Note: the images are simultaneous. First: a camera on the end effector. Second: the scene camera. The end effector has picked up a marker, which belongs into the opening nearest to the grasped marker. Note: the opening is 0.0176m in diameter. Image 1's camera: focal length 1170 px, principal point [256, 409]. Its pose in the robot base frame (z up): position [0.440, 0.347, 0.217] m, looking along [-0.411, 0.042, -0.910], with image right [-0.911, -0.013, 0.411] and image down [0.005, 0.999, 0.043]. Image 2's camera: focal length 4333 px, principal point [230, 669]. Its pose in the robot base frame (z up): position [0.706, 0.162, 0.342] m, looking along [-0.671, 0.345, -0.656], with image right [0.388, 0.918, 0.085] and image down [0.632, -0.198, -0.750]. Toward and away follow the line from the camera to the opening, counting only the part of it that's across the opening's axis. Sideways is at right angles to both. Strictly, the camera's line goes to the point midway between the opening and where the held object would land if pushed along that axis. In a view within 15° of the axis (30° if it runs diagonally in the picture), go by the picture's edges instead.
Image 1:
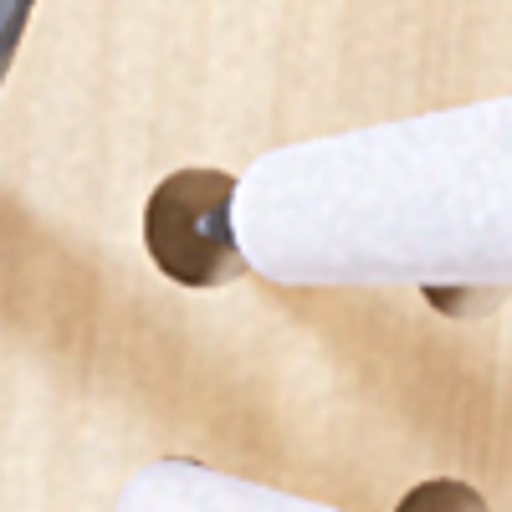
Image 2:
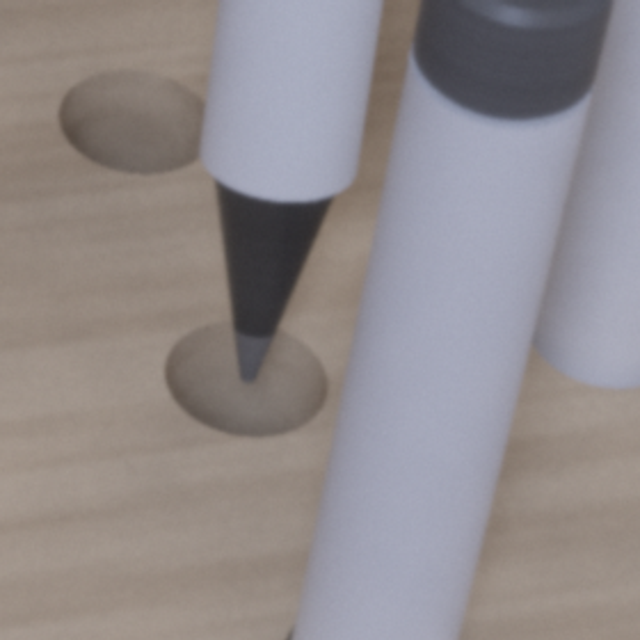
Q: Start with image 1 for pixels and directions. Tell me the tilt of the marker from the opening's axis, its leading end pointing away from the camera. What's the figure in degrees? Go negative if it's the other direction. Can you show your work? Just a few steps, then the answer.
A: If it were straight, the marker would be seen about 16° from end-on
It's seen about 24° from end-on
Its rear end leans 24 - 16 = 8° farther from the camera, so its leading end points closer to the camera
So: -8

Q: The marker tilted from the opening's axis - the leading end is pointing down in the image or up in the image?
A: Up
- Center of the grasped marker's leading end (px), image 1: [201, 227]
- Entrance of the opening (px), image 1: [203, 227]
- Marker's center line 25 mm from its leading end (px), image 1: [285, 217]
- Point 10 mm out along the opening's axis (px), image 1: [221, 219]
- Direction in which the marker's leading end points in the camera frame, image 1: [-0.45, -0.09, 0.89]
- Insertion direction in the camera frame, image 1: [-0.29, -0.03, 0.96]
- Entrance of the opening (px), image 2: [246, 378]
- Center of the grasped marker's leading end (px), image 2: [247, 378]
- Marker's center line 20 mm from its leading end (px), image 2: [270, 218]
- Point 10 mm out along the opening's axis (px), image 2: [258, 310]
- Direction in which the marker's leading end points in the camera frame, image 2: [-0.11, 0.78, 0.61]
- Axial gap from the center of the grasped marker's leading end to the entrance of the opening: 0.3 mm
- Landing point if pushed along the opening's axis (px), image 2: [247, 380]
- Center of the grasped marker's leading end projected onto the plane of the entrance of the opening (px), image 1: [201, 227]

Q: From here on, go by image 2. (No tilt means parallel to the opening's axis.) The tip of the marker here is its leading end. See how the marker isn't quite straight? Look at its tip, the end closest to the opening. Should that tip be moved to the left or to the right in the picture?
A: Left
